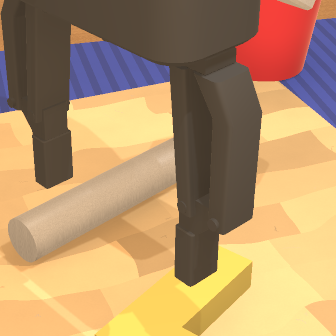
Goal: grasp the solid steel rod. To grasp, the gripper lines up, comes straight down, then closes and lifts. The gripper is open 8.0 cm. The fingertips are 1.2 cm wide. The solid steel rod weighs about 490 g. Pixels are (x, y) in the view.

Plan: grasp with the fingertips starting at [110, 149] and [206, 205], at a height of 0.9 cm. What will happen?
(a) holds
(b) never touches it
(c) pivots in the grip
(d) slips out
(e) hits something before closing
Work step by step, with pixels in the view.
Way in: clear.
The fingers overlap it by 1.6 cm from their tips.
Width at the pads: 2.4 cm
Once gripped, the pads press on it head-on.
Weight: about 490 g
Center of mass: [119, 189], 2.7 cm horizontally from the middle of where it's gripped
The pads can hold that.
Answer: a
